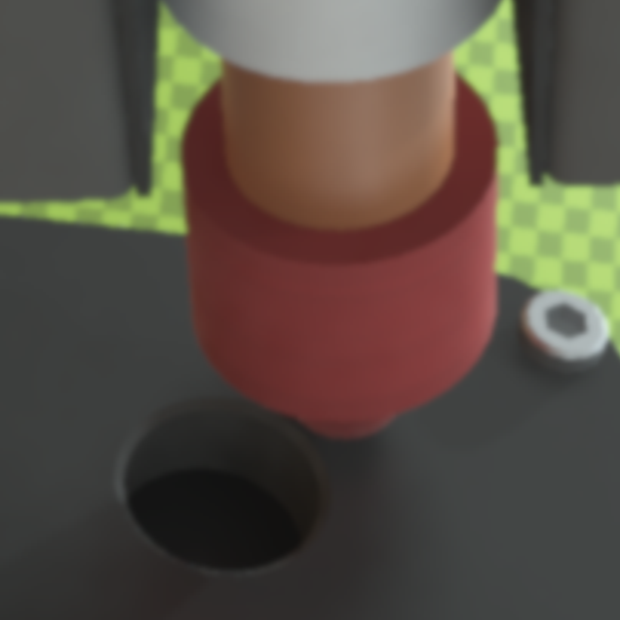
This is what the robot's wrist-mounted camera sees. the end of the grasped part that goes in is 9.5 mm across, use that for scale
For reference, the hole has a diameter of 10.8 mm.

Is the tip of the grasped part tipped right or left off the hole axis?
right
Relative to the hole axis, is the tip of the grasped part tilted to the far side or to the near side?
far side
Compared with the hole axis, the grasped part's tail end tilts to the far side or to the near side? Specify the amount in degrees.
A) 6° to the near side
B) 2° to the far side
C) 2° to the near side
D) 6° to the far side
C
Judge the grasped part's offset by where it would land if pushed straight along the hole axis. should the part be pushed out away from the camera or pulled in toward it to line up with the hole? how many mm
pulled in toward the camera, 6.8 mm
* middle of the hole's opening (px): [223, 483]
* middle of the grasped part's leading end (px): [346, 394]
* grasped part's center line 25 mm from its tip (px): [337, 68]
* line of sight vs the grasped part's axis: 40°
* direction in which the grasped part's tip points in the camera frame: [0.01, 0.76, 0.65]
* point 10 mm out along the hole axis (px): [253, 364]
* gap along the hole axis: 1.7 mm
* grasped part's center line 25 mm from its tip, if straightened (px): [437, 74]
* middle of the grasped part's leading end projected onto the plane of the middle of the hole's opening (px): [340, 413]
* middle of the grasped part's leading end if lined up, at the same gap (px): [228, 463]
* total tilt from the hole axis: 11°
